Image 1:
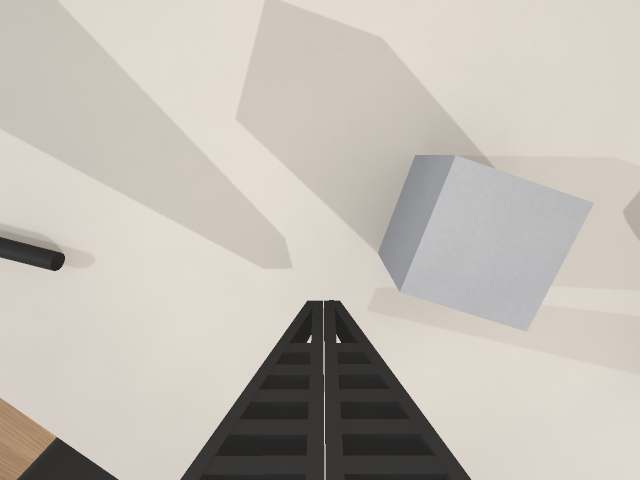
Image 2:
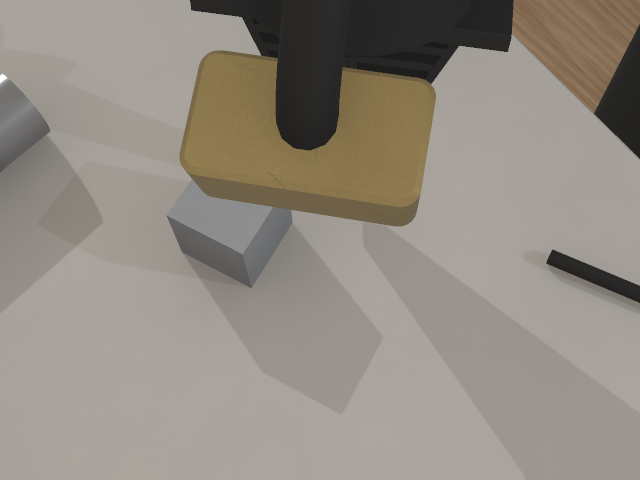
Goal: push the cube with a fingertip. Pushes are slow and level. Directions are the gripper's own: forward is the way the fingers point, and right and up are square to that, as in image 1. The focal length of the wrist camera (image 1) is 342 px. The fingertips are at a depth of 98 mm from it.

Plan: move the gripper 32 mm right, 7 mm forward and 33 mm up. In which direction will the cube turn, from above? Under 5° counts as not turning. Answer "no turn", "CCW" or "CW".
CW

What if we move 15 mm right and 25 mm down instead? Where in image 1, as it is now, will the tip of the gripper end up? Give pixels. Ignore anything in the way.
(371, 374)
